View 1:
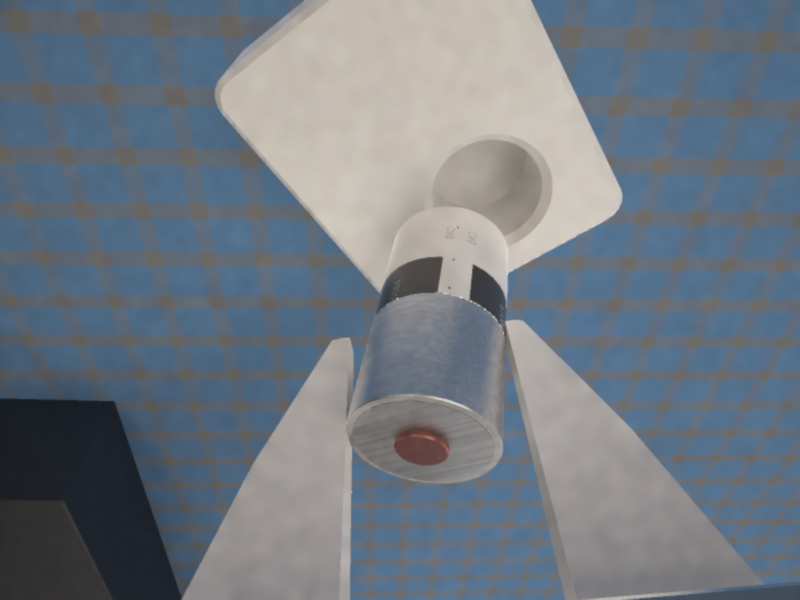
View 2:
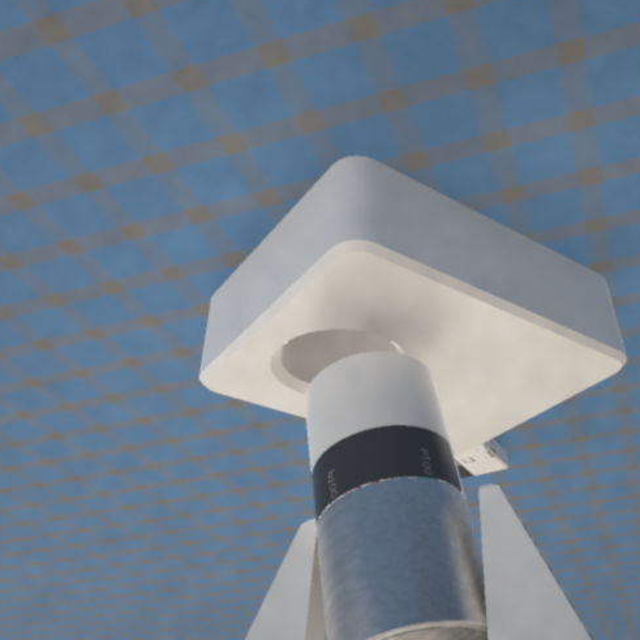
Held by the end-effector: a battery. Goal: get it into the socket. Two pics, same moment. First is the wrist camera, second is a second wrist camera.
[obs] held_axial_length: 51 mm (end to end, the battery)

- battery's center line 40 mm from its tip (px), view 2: [405, 595]
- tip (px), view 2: [370, 393]
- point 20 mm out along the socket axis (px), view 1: [503, 240]

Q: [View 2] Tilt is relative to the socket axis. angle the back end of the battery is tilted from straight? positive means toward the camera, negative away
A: +11°

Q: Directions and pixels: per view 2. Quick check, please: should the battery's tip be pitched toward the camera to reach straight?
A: Yes
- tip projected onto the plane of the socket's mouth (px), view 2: [369, 340]

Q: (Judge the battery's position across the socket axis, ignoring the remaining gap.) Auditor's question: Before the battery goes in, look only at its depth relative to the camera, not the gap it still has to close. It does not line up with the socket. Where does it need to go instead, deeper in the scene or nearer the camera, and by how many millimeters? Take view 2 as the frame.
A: Deeper in the scene, 11 mm

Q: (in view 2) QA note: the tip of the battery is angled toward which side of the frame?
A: Left

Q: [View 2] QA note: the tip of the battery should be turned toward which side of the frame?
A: Right

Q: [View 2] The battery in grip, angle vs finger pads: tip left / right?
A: left
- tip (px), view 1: [450, 253]
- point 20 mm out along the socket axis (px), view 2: [338, 453]
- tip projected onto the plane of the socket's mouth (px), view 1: [444, 226]
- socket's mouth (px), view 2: [340, 366]

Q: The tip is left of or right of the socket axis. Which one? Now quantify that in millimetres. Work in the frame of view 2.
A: right, 6 mm

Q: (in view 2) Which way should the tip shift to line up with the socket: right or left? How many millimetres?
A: left, 6 mm
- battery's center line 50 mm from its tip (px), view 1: [422, 444]
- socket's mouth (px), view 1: [488, 196]

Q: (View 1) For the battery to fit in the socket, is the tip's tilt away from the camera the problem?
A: No

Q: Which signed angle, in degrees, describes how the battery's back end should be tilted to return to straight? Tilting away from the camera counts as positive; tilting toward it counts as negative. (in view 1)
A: -4°
